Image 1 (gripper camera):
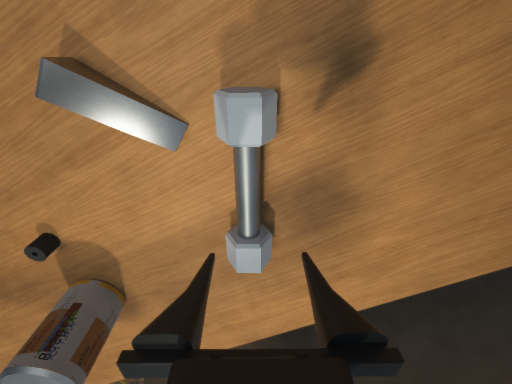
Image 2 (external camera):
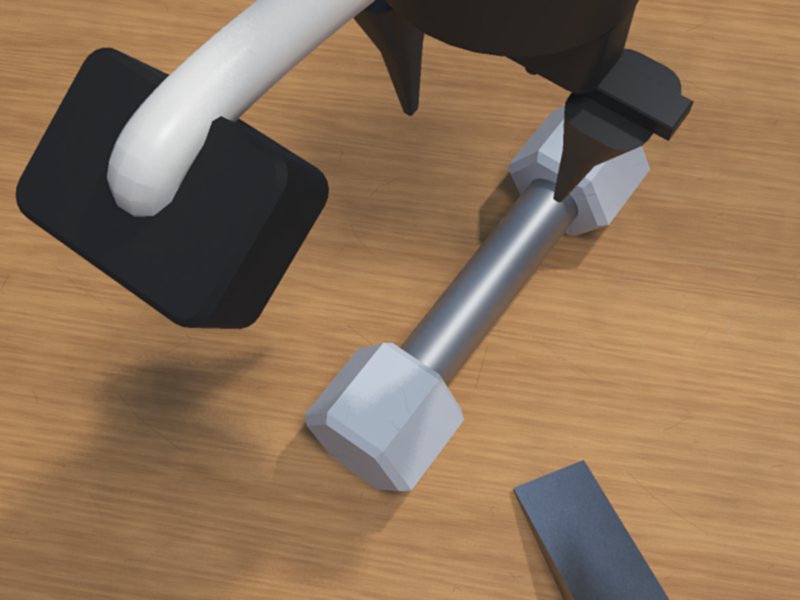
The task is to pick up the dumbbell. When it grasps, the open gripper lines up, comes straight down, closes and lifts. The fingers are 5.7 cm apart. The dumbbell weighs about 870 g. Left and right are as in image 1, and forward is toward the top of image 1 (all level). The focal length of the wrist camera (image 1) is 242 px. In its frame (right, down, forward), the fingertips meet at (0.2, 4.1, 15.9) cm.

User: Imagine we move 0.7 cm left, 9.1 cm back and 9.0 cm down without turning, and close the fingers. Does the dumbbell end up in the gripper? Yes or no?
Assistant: No

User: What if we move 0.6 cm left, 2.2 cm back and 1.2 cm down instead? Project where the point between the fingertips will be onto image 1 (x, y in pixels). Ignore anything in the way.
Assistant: (250, 265)

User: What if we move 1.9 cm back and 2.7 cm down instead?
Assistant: (257, 248)

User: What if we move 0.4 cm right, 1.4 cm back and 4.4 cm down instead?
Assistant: (263, 229)
